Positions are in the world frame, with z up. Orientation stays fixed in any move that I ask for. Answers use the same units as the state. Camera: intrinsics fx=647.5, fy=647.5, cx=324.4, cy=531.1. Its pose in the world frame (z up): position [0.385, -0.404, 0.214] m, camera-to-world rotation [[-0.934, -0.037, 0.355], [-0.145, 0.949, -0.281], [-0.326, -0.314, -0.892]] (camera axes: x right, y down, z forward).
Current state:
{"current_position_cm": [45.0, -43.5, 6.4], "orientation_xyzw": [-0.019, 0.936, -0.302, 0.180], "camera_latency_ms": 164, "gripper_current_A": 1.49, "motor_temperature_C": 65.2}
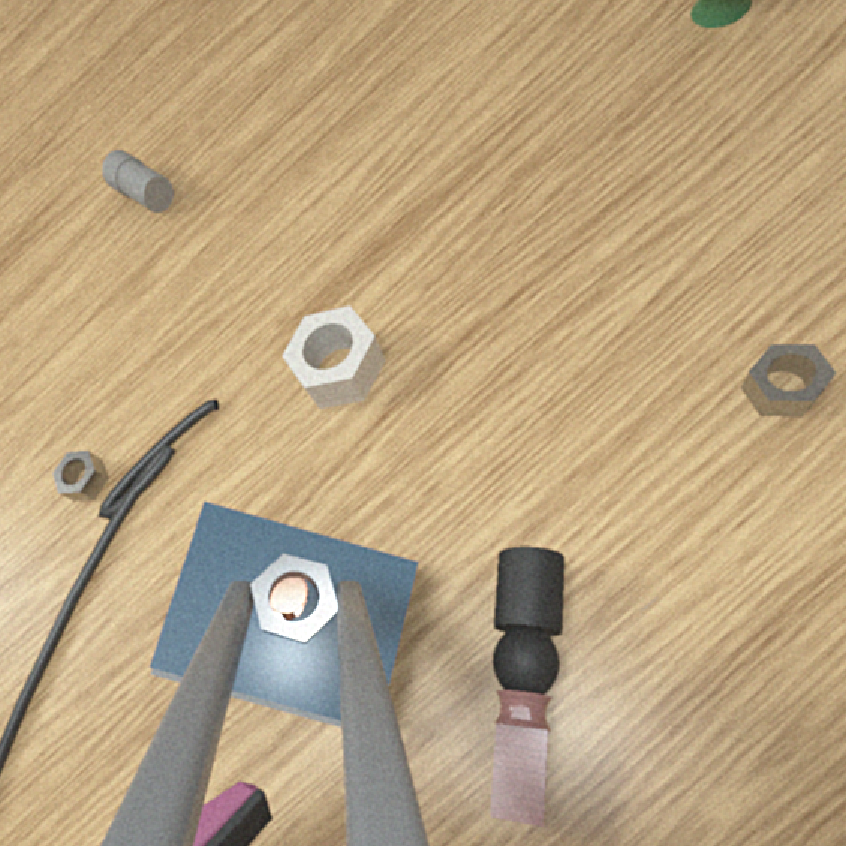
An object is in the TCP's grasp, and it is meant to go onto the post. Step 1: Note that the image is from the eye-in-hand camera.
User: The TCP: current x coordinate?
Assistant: 45.0
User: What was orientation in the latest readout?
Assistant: [-0.019, 0.936, -0.302, 0.180]
